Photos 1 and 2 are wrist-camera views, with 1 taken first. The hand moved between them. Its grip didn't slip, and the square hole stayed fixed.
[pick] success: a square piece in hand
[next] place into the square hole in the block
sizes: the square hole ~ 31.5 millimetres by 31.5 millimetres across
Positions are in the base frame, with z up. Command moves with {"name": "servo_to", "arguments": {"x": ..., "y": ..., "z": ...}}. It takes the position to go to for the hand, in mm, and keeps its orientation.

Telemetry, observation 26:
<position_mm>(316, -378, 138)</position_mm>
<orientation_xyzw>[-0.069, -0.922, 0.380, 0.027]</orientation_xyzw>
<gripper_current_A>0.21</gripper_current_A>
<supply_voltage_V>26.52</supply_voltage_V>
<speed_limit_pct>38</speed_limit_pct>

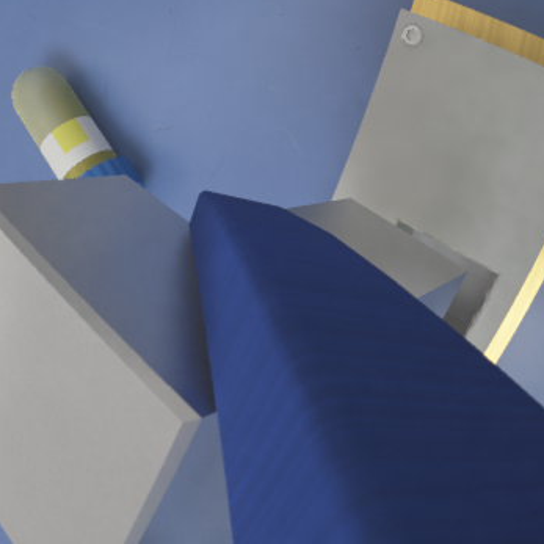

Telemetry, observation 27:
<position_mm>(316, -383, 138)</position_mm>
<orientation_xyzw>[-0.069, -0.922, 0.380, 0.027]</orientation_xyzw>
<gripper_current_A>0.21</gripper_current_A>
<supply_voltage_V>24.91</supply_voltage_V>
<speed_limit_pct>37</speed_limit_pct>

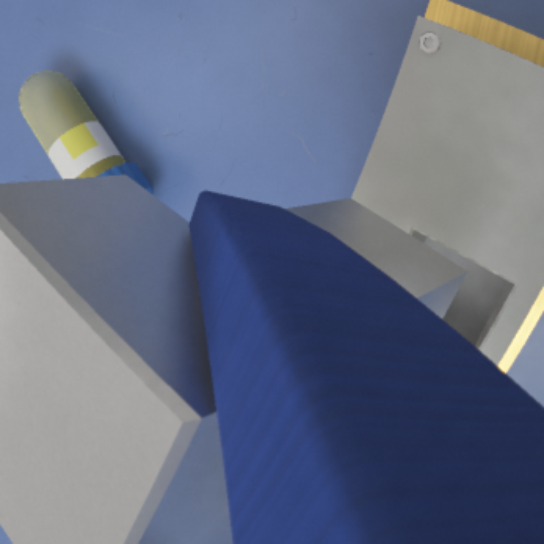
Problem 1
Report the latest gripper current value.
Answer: 0.21 A

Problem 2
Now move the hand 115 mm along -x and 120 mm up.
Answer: {"name": "servo_to", "arguments": {"x": 201, "y": -383, "z": 258}}
